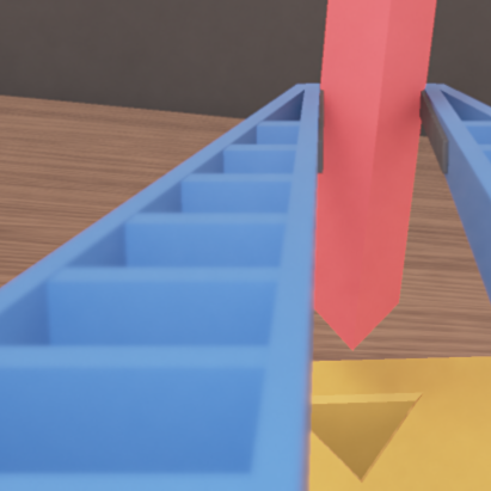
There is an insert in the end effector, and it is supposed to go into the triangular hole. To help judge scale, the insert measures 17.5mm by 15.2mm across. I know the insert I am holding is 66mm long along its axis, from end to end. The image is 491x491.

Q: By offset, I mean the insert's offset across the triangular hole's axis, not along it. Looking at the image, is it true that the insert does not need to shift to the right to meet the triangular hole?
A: No
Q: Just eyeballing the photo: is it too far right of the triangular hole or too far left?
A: It's too far left.
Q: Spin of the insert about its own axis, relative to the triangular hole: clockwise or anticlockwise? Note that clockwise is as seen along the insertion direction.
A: Clockwise
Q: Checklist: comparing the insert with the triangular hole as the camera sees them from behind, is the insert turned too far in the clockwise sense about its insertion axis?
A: Yes
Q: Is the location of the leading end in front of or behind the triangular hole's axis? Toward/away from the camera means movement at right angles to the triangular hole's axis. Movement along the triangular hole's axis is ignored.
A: Behind
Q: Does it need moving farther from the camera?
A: No.
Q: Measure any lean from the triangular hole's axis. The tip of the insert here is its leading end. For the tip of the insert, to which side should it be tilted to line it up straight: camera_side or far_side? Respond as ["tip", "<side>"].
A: ["tip", "camera_side"]
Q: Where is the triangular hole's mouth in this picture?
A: (354, 421)
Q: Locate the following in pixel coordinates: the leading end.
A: (351, 314)
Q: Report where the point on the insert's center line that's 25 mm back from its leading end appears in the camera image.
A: (365, 182)
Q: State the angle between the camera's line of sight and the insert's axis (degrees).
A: 57
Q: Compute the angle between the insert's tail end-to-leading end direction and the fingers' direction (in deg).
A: 85
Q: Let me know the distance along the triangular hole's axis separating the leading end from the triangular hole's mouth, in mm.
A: 10.8
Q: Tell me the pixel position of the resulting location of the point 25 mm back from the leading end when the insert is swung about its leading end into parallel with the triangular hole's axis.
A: (351, 177)
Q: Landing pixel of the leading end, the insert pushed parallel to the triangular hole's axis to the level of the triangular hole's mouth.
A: (350, 371)
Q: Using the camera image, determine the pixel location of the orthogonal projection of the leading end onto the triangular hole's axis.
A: (354, 359)
